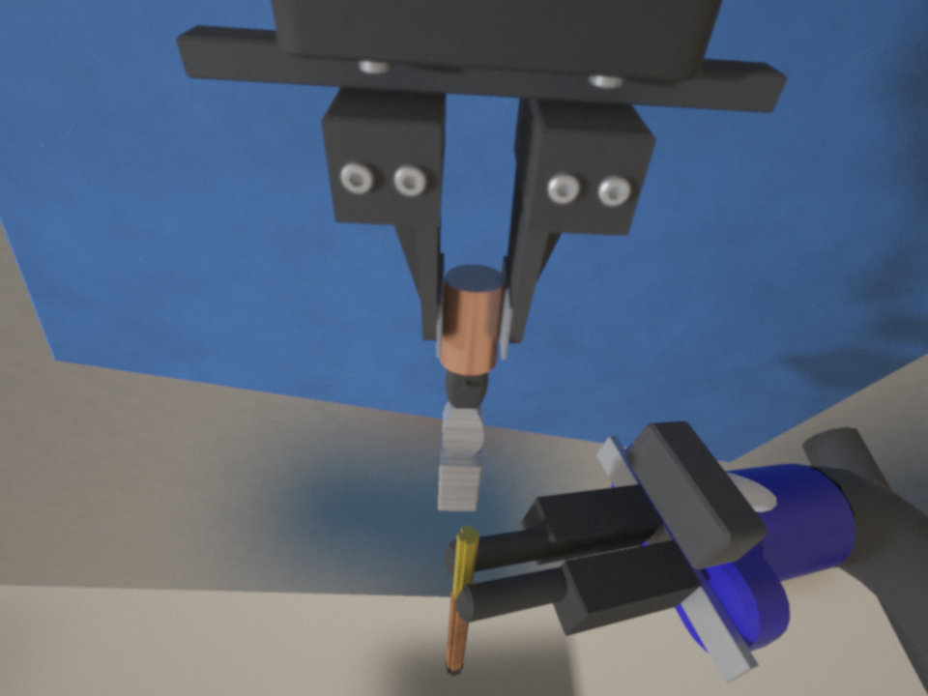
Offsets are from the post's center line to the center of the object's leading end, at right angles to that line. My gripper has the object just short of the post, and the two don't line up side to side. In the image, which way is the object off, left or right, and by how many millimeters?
Left, 5 mm
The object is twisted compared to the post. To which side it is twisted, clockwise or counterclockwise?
Clockwise
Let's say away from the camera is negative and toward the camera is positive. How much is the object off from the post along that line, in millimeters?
-3 mm
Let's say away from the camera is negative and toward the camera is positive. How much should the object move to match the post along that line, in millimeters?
+3 mm
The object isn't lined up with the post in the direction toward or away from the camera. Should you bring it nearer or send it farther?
Nearer
